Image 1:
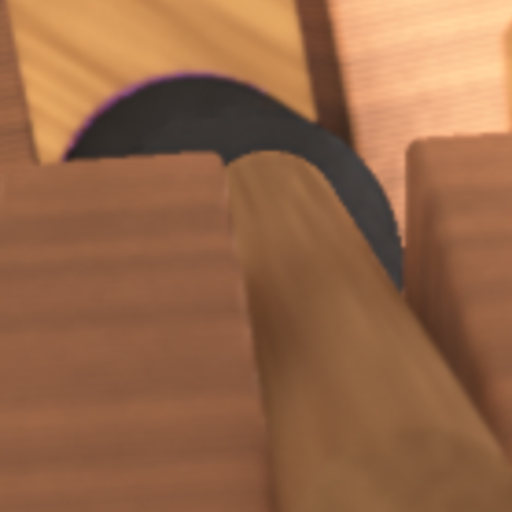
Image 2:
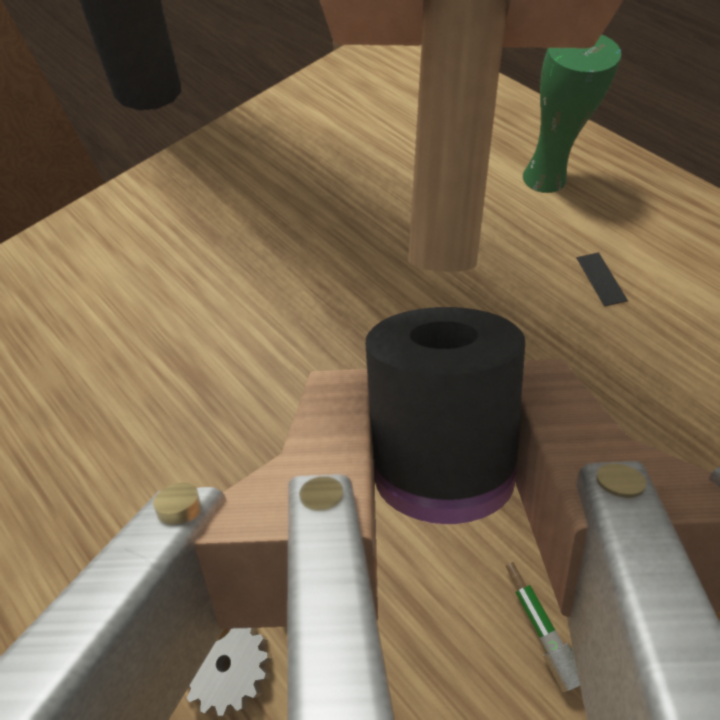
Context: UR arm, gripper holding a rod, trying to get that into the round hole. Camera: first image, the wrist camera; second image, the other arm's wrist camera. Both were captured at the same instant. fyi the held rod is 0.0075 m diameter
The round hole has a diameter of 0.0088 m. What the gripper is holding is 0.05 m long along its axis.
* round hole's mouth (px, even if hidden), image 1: [239, 274]
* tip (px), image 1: [269, 219]
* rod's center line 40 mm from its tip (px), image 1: [370, 448]
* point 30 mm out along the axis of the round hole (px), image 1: [343, 406]
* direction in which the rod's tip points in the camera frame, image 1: [0.02, -0.17, 0.99]
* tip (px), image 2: [442, 261]
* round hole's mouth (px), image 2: [443, 334]
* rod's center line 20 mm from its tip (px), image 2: [460, 56]
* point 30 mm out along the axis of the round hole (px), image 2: [444, 71]
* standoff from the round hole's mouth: 1.12 cm
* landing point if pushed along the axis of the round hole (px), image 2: [442, 352]
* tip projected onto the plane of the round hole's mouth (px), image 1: [237, 186]

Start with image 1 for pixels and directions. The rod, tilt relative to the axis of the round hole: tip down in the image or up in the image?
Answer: up

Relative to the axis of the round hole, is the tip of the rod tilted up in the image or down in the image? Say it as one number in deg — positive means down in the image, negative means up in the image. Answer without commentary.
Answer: -2

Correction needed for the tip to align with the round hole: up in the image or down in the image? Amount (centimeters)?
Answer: down, 0.53 cm

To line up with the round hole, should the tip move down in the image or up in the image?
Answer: down

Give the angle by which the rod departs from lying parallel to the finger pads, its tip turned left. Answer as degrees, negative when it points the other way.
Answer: 0
